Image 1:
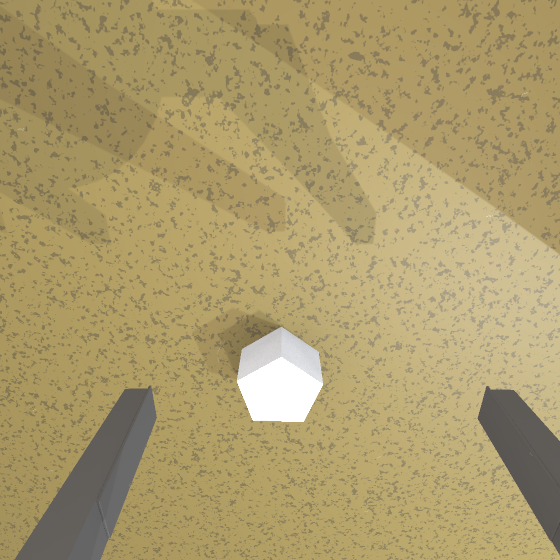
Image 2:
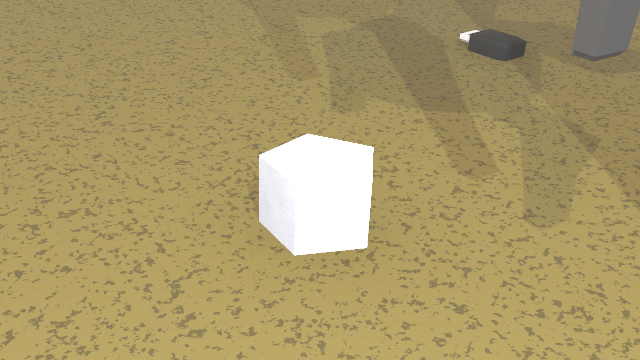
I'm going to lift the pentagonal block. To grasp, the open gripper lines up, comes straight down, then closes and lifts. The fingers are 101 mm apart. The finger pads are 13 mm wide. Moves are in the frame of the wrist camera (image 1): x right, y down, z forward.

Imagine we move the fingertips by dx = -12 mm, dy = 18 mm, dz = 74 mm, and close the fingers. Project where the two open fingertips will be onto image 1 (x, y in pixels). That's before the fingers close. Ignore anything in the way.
(176, 392) and (382, 393)

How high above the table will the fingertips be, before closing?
15 mm

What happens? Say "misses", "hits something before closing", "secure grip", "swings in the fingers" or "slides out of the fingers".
secure grip

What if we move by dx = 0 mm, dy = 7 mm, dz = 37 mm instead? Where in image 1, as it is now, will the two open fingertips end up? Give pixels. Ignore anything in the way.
(182, 390) and (435, 390)

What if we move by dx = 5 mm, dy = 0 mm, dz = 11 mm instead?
(178, 391) and (480, 391)
